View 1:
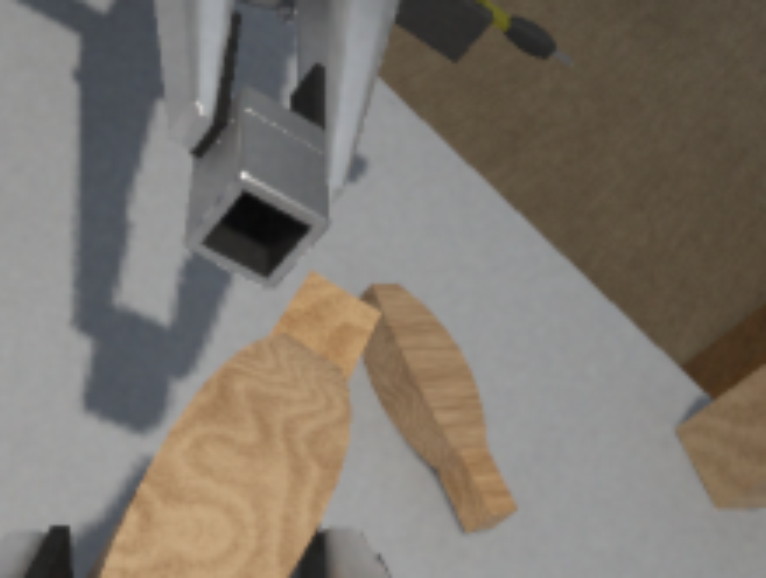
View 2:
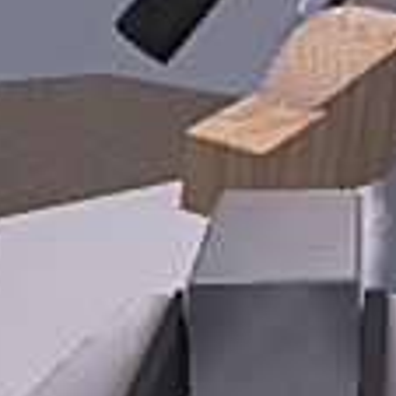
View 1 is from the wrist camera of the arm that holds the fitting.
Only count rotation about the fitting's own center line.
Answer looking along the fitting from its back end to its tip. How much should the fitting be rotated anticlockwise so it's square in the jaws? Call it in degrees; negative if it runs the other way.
28
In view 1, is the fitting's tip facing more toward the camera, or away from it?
away
